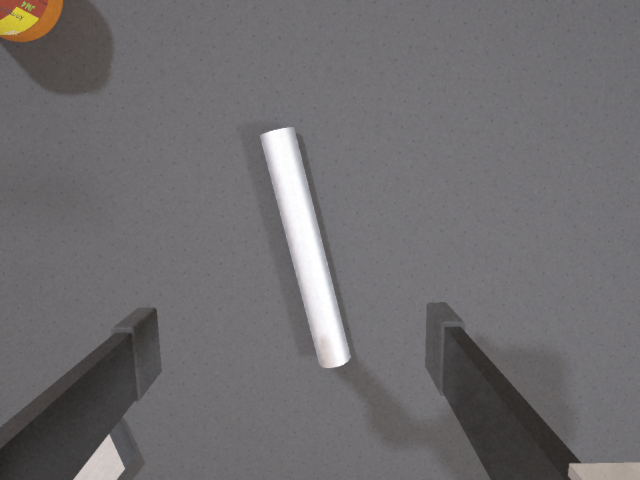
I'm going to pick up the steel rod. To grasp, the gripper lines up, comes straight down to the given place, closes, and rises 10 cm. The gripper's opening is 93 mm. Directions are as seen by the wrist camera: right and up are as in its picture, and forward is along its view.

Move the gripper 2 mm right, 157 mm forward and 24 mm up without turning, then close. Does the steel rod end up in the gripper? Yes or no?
No
